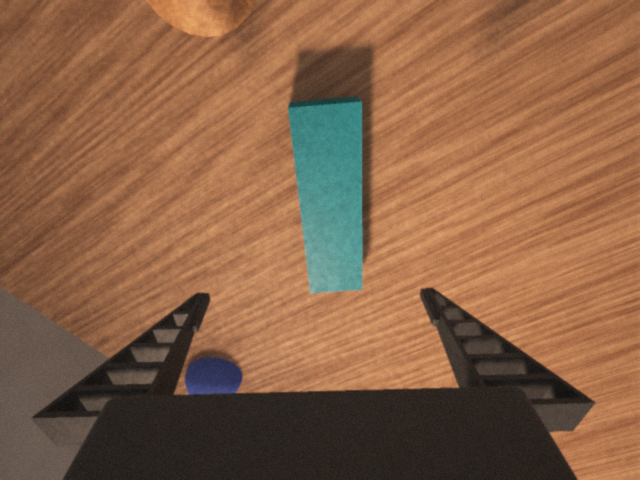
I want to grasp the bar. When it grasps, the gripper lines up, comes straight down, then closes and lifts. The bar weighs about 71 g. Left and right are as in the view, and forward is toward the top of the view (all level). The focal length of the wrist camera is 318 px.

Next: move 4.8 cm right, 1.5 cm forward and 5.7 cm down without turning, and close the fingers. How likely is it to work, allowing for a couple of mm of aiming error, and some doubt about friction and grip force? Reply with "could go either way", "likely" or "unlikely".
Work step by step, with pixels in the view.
Open fingertips: (310, 211) and (474, 208)
Their height above the table: 1.4 cm
Way in: a finger hits the bar at (310, 216).
Answer: unlikely

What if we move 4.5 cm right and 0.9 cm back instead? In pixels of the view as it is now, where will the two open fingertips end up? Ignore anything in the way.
(305, 308) and (506, 303)

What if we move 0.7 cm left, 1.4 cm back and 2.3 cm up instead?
(185, 355) and (413, 349)

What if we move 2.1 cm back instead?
(217, 326) and (413, 321)

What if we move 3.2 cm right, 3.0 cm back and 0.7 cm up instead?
(281, 348) and (476, 343)

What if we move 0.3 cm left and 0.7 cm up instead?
(199, 306) and (418, 302)

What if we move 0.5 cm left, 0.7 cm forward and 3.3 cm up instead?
(168, 343) and (433, 337)
